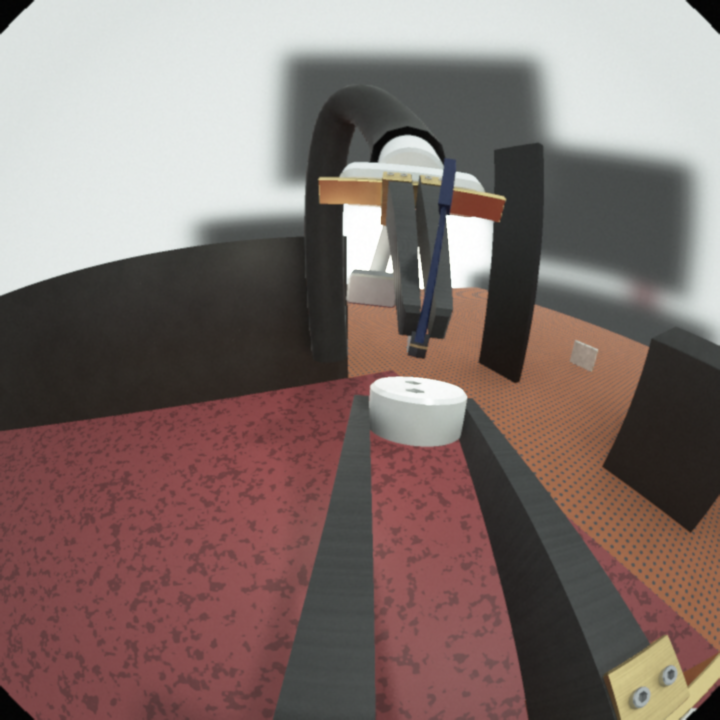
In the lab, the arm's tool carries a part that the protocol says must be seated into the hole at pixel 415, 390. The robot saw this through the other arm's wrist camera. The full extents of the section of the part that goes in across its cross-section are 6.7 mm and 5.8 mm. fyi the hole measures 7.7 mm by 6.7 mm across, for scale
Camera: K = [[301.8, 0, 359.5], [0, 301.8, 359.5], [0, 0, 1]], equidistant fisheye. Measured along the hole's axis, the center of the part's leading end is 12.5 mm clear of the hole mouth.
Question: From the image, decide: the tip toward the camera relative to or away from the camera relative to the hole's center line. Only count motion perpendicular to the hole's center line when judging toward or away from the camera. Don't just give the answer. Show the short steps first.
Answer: Tip at [416, 356], hole at [415, 390]
Gap along the axis ≈ 12.5 mm
Pushed straight in, it lands at [412, 394]
Its miss has a component of 3.5 px toward the camera
Scale that way ≈ 0.68 px/mm
Offset = 3.5 / 0.68 = 5.1 mm
Answer: toward
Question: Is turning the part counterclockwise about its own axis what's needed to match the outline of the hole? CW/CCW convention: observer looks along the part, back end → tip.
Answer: yes
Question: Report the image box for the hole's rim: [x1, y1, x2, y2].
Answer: [405, 388, 425, 393]
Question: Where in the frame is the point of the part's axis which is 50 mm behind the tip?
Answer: [443, 210]
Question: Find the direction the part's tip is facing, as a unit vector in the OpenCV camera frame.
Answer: [-0.19, 0.97, 0.15]
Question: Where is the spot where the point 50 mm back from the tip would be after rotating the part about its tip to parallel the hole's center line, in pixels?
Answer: [426, 207]
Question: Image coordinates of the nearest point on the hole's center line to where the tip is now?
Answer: [419, 355]
